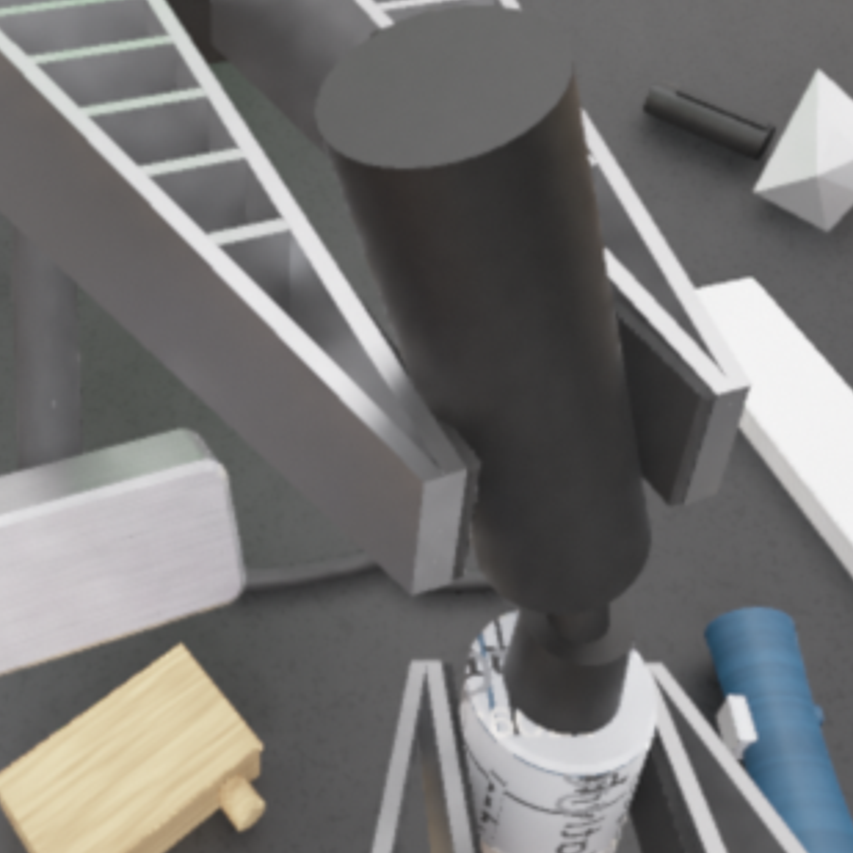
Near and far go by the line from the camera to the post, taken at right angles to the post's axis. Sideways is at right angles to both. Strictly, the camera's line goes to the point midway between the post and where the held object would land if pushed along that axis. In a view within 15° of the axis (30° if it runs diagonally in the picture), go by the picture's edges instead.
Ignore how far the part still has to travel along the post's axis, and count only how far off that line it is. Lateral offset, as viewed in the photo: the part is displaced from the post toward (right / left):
Left
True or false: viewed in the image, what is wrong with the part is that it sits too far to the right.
False
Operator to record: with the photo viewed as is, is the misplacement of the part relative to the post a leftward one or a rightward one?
Leftward
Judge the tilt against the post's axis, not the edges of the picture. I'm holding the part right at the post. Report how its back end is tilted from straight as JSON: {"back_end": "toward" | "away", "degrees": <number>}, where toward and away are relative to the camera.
{"back_end": "toward", "degrees": 14}
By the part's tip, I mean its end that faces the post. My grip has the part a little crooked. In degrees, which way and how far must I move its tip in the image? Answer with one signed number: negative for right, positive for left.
14°
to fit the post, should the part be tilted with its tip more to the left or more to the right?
left
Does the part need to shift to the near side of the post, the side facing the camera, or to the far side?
far
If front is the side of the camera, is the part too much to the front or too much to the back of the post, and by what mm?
Too much to the front, 2.9 mm.
